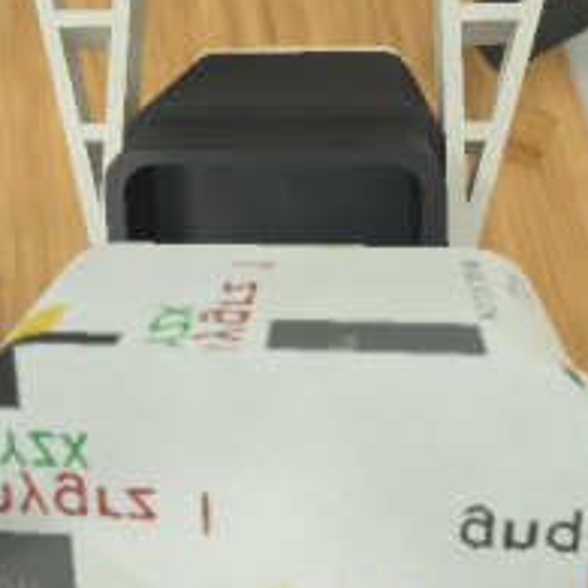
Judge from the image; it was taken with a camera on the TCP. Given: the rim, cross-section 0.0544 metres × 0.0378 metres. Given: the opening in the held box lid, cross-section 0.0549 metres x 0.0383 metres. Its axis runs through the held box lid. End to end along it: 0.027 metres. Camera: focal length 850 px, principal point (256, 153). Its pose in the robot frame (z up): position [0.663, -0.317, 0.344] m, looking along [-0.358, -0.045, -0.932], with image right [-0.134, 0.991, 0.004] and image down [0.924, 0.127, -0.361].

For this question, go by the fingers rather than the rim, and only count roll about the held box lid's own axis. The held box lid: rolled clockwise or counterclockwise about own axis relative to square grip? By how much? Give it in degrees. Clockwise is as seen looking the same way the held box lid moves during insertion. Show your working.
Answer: Across its leading end, its midline runs from (66, 394) to (531, 410)
Square in the fingers, that would run from (66, 394) to (531, 410)
So it's rolled about 0°
Final answer: 0°
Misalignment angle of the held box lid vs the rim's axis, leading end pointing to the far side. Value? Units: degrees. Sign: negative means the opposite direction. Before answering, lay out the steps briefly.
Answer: If it were straight, the held box lid would be seen about 31° from end-on
It's seen about 31° from end-on
Its tail end leans 31 - 31 = 0°
Final answer: 0
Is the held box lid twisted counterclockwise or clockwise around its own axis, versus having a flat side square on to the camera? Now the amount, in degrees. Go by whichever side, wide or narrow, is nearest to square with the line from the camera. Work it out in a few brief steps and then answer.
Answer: Across its leading end, its midline runs from (66, 394) to (531, 410)
Square to the camera, that would run from (65, 370) to (527, 435)
So it's rolled about 7° counterclockwise
Final answer: counterclockwise, 7°
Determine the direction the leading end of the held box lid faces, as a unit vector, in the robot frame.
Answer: [-0.60, 0.03, -0.80]
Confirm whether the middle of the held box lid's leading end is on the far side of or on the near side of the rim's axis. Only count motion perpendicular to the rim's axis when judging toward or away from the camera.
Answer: far side
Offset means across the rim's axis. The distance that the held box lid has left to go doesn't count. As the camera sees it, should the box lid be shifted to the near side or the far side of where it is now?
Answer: the near side
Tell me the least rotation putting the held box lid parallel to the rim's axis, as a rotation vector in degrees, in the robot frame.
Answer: [0, -1, 0]
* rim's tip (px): (272, 262)
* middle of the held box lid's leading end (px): (291, 402)
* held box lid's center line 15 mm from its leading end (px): (283, 474)
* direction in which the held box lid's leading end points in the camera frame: [0.10, -0.26, 0.96]
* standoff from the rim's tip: 31.8 mm
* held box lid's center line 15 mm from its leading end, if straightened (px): (284, 473)
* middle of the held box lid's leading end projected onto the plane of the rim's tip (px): (302, 299)
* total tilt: 1°
